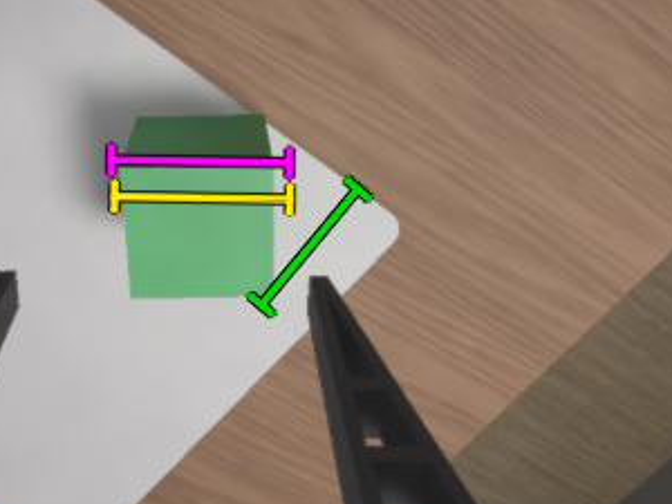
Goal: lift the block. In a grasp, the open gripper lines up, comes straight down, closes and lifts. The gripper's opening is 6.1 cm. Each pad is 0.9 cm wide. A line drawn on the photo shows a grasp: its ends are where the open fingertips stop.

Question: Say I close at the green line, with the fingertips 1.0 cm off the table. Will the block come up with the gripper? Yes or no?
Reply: No
